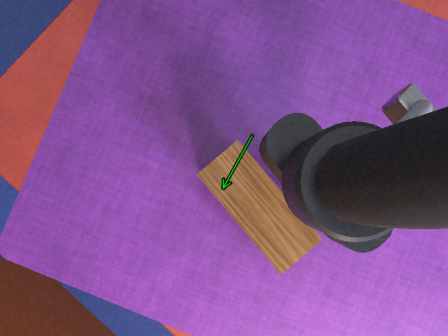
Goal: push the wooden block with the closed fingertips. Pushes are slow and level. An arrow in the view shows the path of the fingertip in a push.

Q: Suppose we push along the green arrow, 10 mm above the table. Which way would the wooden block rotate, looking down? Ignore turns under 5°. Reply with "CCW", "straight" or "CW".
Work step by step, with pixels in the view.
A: The push goes from [252, 135] to [223, 188].
In the view, it goes mostly down.
The center of mass is at [256, 205].
The push's line passes left of the center of mass.
Pushing down, left of the center of mass, turns it counterclockwise.
Answer: CCW
